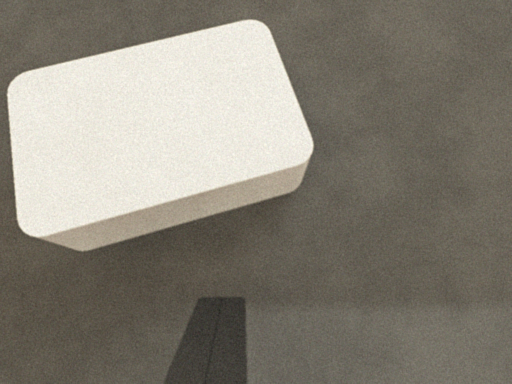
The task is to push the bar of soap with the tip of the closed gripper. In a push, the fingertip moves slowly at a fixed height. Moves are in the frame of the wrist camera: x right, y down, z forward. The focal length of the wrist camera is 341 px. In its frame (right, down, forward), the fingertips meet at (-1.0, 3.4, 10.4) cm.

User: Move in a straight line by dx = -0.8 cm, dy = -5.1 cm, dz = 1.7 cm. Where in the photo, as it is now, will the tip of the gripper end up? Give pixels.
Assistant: (206, 145)

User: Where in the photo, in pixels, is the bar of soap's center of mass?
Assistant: (166, 135)

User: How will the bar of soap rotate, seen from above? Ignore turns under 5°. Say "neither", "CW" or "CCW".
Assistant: CCW
